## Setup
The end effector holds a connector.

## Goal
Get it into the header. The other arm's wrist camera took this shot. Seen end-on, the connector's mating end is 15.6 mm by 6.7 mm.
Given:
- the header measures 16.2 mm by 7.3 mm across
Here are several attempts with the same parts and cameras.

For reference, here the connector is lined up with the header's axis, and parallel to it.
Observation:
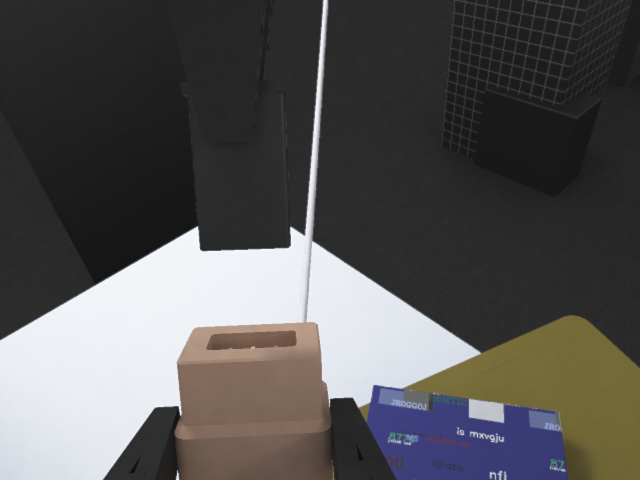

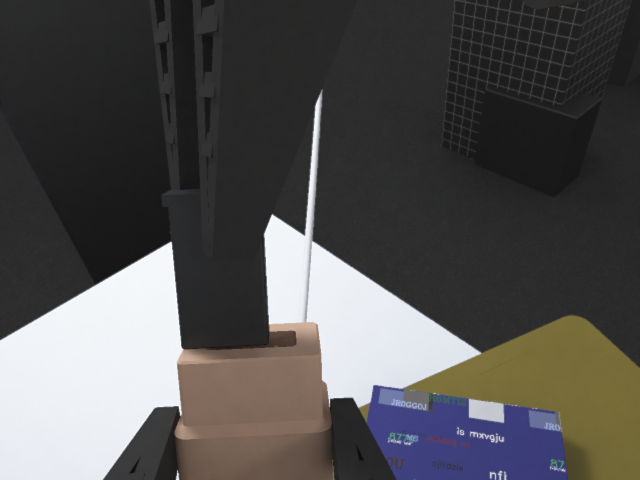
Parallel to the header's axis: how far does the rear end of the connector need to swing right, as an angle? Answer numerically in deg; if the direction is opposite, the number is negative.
0.0
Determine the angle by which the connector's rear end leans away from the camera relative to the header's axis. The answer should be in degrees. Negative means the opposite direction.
0.0
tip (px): (227, 340)
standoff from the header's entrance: 0.1 mm

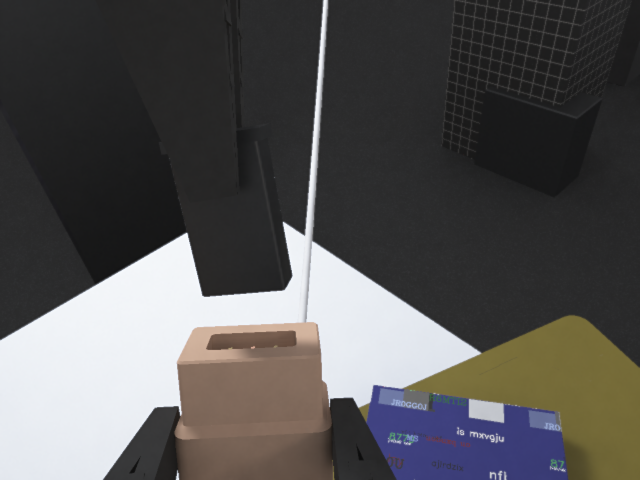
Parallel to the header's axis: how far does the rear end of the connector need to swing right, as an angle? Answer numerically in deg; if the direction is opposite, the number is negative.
7.9
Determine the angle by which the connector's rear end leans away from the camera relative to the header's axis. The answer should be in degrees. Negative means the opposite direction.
-3.1
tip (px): (248, 287)
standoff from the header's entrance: 10.3 mm

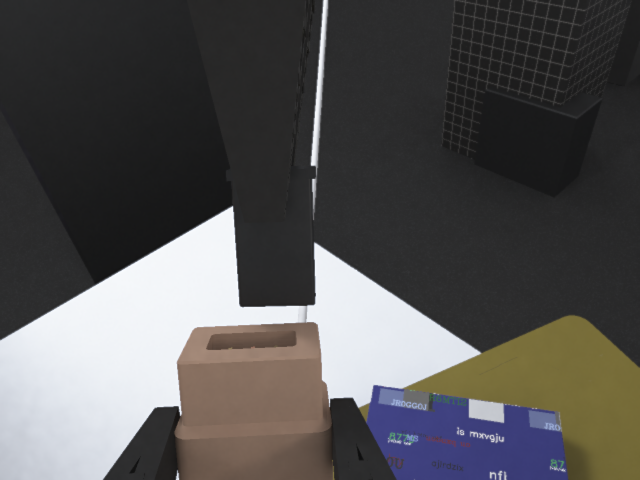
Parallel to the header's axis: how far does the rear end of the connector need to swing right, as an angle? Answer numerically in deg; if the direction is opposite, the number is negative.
0.0
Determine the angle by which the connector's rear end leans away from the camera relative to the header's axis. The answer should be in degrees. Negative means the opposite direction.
0.0
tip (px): (278, 301)
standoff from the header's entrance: 2.7 mm

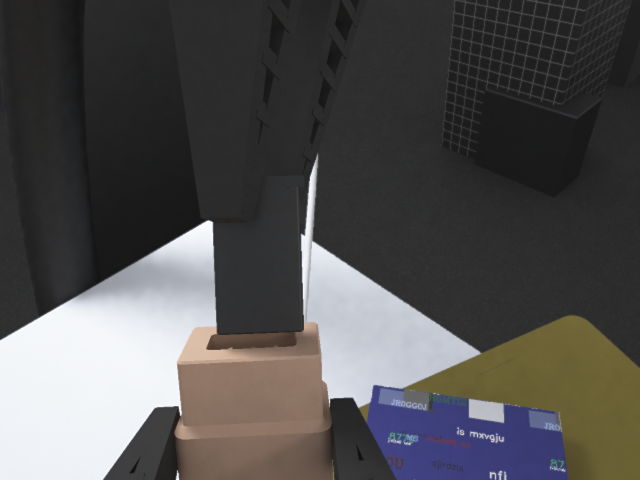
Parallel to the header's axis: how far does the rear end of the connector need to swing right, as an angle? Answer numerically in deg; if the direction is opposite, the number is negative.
-1.2
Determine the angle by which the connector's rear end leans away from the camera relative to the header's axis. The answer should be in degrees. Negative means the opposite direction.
10.0
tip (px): (261, 329)
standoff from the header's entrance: 2.1 mm
